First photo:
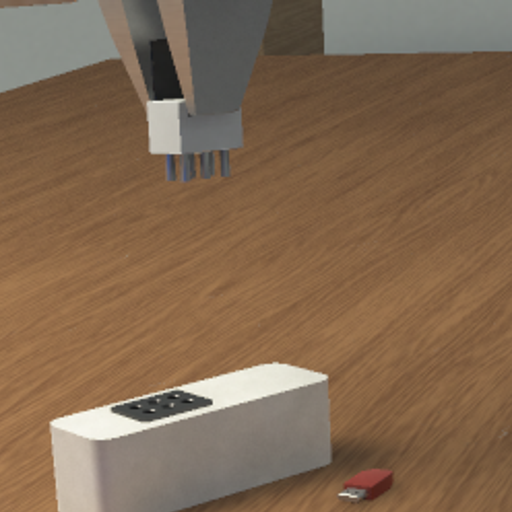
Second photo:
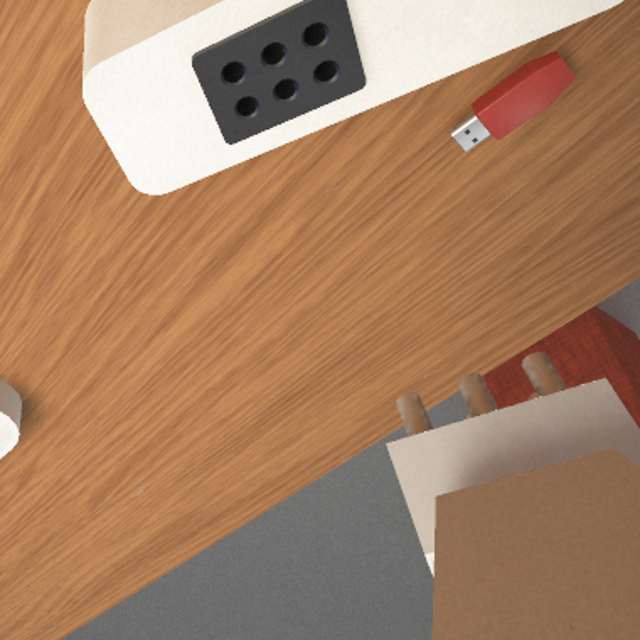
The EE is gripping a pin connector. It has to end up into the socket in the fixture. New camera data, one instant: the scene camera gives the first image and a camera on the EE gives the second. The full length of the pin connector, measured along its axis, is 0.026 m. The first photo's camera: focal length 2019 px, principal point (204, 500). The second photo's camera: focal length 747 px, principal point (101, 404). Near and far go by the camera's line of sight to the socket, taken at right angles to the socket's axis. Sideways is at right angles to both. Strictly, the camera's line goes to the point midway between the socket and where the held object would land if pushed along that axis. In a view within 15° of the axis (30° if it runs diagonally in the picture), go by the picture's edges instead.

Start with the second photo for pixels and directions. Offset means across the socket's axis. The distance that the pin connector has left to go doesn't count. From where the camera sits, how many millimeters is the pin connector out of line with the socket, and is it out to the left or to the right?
12.2 mm, to the right

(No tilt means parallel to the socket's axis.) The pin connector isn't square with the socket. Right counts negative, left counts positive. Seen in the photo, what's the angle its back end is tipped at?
-3.2°

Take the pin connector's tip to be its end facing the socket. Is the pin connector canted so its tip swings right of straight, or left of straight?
Left

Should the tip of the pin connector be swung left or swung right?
It should be swung right.

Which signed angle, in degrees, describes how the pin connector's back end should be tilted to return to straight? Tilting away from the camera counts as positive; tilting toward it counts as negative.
+3.8°

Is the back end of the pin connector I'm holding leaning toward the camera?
Yes.

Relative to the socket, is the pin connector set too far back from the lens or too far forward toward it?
Too far back from the lens, 12.8 mm.

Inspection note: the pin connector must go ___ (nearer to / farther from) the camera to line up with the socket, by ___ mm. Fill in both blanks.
Nearer to, 12.8 mm
